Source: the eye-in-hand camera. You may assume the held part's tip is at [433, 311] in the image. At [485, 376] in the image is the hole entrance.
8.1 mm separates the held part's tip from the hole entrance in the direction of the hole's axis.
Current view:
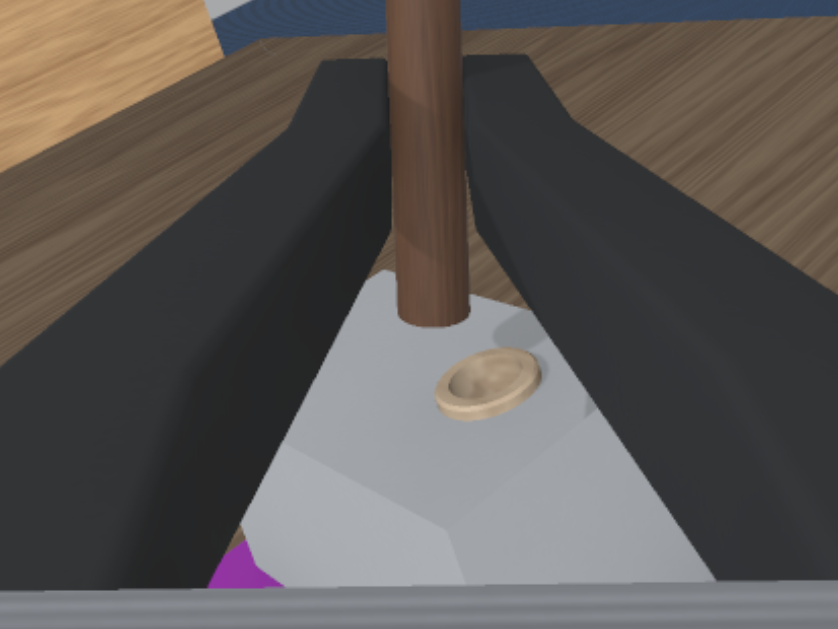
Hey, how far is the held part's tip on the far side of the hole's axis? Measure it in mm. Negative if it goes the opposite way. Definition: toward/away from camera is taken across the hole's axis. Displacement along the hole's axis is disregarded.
3.7
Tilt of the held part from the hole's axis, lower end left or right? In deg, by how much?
left, 17°
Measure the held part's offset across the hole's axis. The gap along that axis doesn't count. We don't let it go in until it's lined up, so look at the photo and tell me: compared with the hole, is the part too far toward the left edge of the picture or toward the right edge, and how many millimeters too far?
Toward the left edge, 3.3 mm
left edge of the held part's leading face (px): [397, 314]
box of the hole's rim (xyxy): [448, 354, 522, 398]
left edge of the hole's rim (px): [449, 389]
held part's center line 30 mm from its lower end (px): [425, 71]
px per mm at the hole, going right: 8.3
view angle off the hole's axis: 62°
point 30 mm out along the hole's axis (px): [404, 146]
